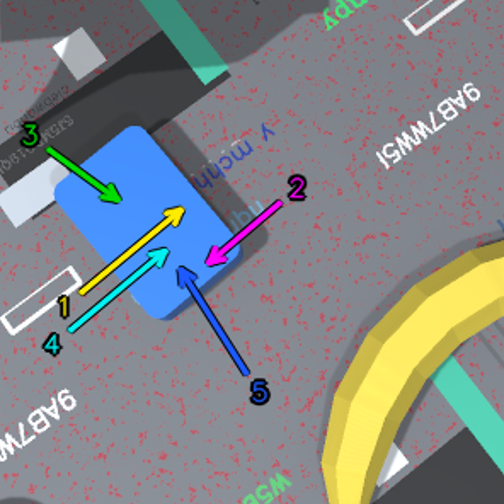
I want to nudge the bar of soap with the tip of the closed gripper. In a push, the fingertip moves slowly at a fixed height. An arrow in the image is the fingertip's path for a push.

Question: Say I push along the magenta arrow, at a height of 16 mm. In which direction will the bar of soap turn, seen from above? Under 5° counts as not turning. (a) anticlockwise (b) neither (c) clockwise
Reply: c
